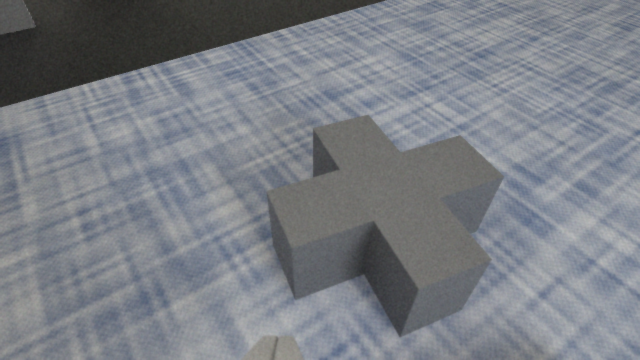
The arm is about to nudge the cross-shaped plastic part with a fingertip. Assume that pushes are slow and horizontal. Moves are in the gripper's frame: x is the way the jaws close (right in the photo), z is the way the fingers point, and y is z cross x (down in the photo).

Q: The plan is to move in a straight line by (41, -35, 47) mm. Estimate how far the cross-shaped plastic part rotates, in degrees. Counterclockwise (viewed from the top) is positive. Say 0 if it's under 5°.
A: 0

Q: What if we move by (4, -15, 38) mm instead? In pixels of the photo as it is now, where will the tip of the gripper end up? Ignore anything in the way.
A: (297, 248)

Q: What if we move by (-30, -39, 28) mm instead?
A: (197, 190)

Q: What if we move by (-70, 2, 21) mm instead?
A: (76, 312)

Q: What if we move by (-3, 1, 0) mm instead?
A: (267, 344)

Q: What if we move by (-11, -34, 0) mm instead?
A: (235, 224)

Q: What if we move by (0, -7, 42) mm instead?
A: (288, 264)
